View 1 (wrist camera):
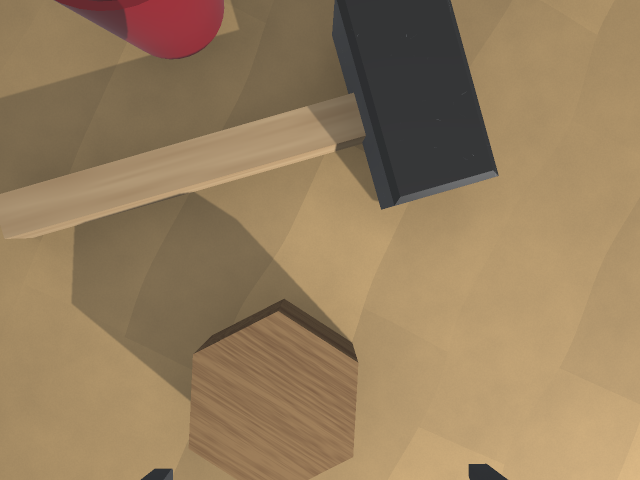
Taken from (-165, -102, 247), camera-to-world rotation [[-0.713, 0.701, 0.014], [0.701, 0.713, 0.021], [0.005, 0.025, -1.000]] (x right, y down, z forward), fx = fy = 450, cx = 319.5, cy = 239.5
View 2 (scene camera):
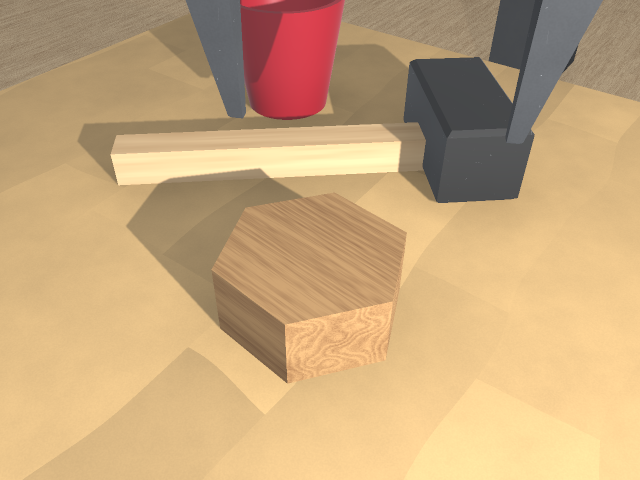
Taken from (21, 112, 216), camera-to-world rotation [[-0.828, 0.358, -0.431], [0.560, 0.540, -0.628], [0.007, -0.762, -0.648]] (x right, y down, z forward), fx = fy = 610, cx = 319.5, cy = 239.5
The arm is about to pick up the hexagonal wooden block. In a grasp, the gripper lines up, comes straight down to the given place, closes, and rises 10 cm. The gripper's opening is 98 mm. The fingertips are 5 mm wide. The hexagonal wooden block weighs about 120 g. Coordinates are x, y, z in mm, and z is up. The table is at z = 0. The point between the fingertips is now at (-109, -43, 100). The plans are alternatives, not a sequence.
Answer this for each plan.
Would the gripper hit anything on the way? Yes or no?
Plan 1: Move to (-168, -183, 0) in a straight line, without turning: Yes
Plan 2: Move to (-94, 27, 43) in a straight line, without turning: No
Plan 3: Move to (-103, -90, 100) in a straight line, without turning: No
